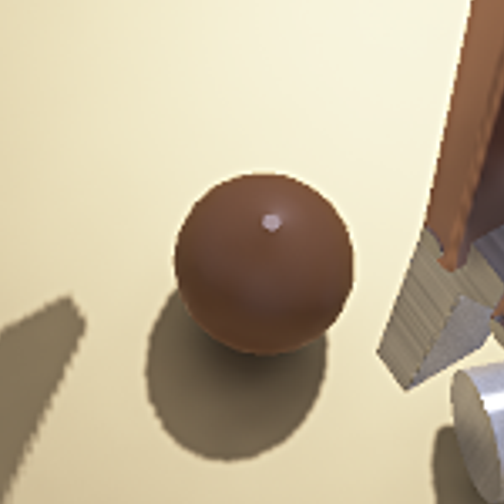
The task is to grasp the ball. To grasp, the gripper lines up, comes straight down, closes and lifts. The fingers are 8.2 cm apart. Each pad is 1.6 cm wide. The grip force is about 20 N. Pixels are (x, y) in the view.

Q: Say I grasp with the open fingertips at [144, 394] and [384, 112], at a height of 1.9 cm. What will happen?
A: It's held firmly, and lifts cleanly.
